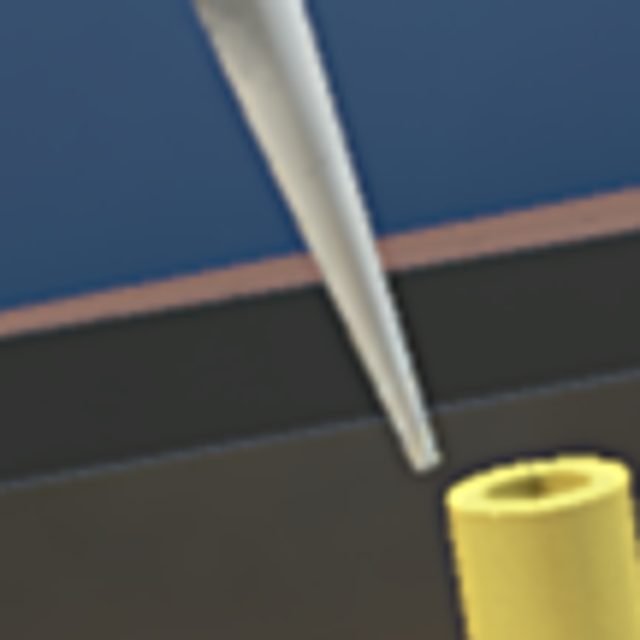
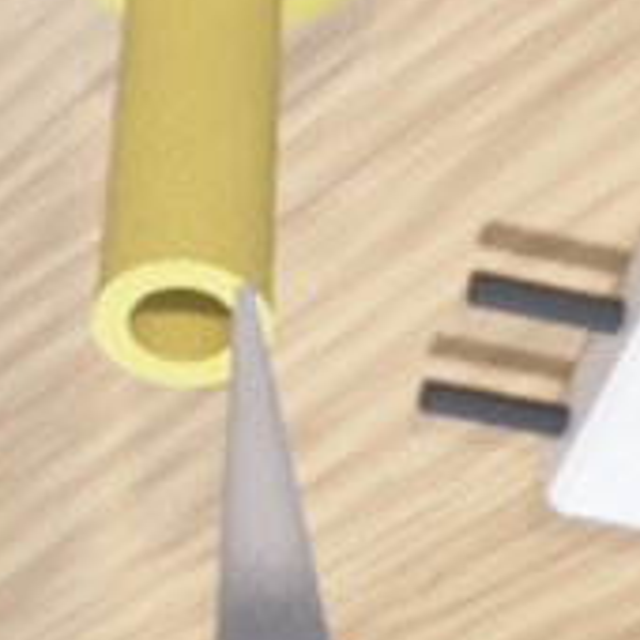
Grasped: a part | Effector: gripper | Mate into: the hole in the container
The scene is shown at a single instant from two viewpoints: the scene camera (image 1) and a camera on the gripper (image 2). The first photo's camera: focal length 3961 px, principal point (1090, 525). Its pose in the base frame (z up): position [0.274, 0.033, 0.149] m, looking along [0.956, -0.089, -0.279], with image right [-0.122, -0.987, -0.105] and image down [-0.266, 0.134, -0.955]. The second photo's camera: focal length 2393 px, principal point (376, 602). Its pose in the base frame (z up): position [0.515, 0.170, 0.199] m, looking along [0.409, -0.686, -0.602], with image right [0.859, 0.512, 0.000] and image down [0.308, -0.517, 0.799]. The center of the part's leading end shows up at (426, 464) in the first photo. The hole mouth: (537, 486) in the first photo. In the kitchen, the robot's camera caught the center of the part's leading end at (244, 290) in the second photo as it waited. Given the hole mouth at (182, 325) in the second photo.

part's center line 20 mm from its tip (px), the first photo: (334, 224)
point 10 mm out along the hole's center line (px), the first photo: (518, 361)
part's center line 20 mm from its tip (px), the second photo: (257, 461)
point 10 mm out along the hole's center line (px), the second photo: (176, 423)
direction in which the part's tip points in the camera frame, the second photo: [-0.09, -0.68, 0.73]
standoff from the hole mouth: 2.6 mm
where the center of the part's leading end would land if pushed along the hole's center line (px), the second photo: (245, 265)
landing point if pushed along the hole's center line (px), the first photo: (432, 496)
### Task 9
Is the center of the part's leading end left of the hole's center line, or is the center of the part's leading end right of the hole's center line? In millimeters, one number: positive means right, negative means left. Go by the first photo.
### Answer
-8.0
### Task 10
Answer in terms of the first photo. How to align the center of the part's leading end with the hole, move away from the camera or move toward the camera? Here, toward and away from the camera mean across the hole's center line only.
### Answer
toward
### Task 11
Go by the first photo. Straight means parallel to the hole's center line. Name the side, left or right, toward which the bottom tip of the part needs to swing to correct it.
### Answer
left
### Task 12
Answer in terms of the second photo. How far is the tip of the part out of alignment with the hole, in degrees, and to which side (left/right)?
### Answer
4 degrees, left
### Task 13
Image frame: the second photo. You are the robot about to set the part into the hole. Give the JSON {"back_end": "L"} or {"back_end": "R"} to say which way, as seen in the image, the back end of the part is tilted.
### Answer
{"back_end": "R"}
